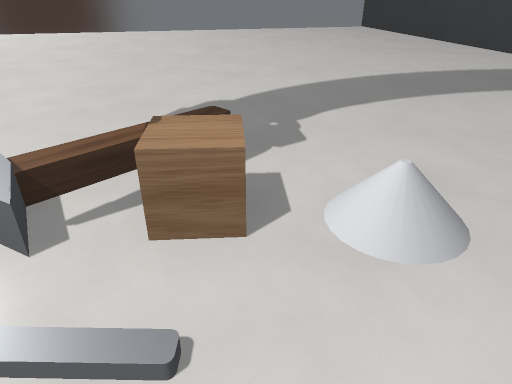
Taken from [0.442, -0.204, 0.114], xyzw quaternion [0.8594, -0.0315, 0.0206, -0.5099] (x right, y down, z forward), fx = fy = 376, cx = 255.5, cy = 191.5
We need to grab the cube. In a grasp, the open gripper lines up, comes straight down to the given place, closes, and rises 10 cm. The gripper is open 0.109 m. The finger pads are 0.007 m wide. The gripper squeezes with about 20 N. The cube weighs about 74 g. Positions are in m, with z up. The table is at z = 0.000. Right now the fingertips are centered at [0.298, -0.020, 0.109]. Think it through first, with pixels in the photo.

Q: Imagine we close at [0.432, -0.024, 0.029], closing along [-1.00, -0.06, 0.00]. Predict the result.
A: Open fingertips: [103, 175] and [312, 164]
Their height above the table: 0.029 m
Way in: clear.
The fingers overlap it by 0.021 m from their tips.
Width at the pads: 0.049 m
Once gripped, the pads press on it head-on.
Weight: about 74 g
Center of mass: [197, 173], 0.005 m horizontally from the middle of where it's gripped
The pads can hold that.
Answer: It's held firmly, and lifts cleanly.
